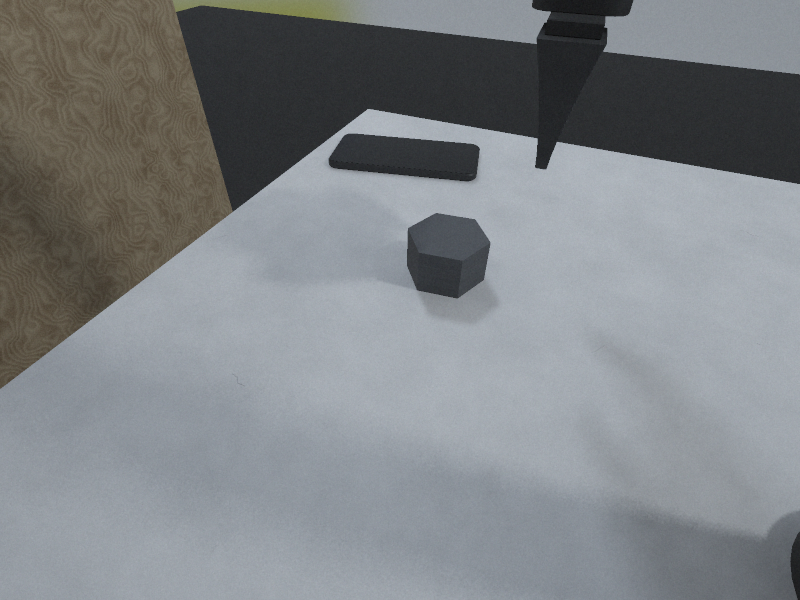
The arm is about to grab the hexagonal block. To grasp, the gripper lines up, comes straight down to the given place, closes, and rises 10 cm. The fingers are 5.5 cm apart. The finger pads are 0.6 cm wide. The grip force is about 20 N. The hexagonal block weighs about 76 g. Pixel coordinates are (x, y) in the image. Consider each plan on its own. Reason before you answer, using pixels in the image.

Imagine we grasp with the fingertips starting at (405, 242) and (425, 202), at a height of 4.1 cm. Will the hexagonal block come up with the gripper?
Way in: clear.
Between the pads: nothing. They close 0.6 cm short of it.
Answer: No.

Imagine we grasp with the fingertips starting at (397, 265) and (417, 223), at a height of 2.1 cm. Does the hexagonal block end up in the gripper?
Way in: clear.
The fingers overlap it by 1.3 cm from their tips.
They meet a corner or a slope.
That's too steep for friction to hold.
Answer: No
